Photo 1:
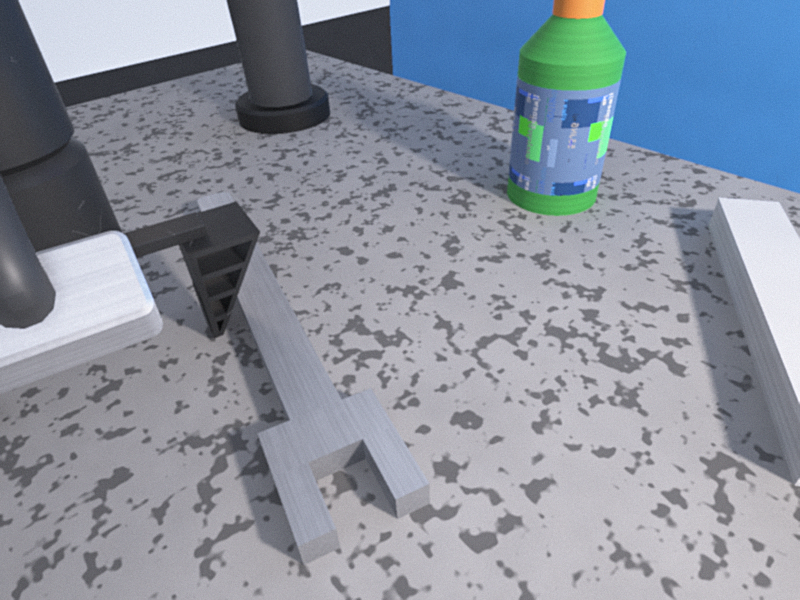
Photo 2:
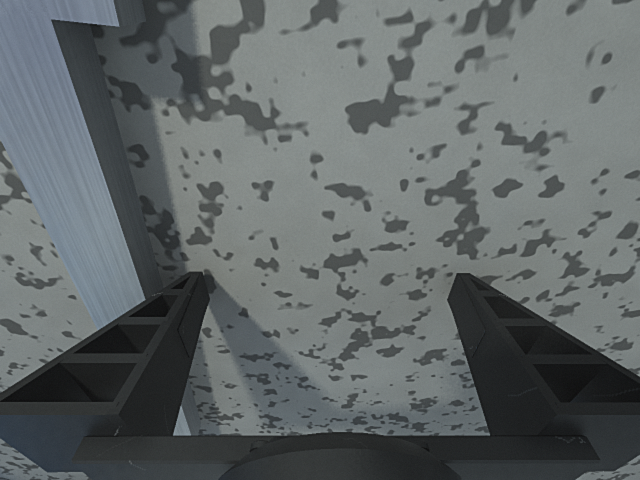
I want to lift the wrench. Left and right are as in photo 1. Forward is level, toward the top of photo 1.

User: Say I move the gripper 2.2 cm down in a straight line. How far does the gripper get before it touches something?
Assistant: About 0.3 cm
